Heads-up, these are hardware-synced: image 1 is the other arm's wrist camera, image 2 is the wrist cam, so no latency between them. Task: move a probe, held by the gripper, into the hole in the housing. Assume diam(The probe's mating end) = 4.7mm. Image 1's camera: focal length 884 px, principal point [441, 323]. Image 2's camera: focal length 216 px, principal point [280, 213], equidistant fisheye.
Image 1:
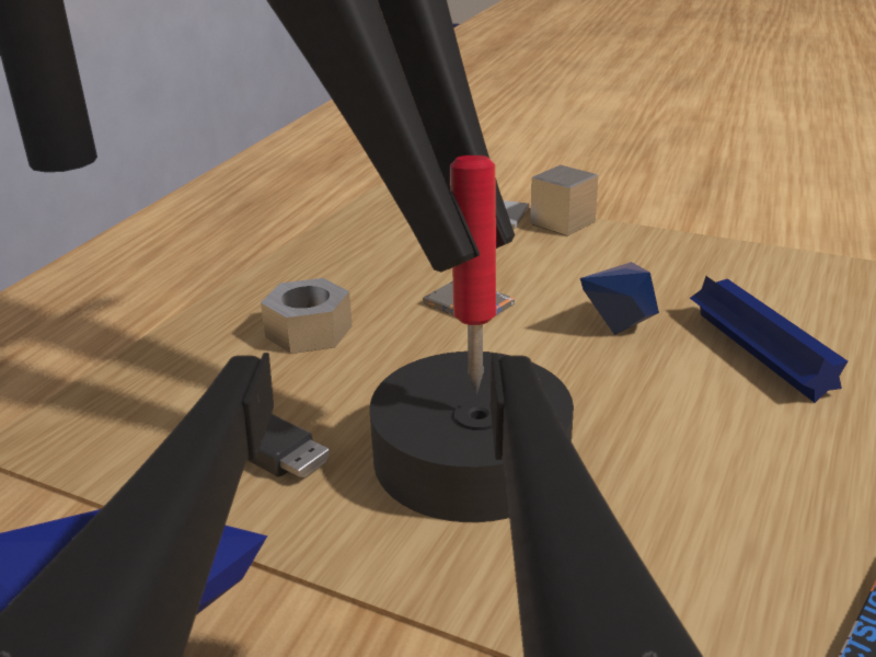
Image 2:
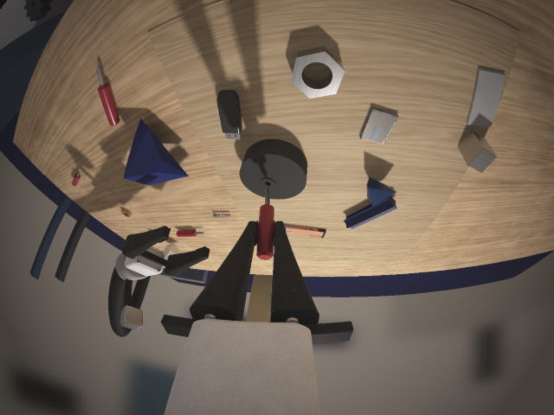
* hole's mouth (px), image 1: [478, 413]
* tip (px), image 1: [476, 393]
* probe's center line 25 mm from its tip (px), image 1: [474, 319]
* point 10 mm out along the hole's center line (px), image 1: [478, 386]
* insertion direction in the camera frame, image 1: [0.03, 0.87, 0.49]
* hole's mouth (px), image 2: [267, 183]
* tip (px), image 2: [268, 187]
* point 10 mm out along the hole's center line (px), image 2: [266, 191]
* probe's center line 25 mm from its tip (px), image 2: [267, 207]
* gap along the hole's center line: 6 mm
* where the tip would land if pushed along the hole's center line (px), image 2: [269, 182]
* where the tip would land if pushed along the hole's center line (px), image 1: [476, 408]

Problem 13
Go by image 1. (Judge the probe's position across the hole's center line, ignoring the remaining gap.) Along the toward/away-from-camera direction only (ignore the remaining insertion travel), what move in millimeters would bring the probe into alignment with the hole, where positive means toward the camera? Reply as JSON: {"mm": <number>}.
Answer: {"mm": 2}

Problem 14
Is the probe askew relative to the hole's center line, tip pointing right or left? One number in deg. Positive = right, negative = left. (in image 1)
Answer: 0

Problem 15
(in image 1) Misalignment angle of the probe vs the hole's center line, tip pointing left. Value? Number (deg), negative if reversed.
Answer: 0

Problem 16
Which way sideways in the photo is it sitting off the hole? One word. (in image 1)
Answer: left

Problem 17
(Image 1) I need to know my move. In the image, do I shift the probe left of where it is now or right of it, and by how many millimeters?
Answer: Right of it, 1 mm

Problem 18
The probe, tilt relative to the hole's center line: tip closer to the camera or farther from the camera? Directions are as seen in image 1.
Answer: closer
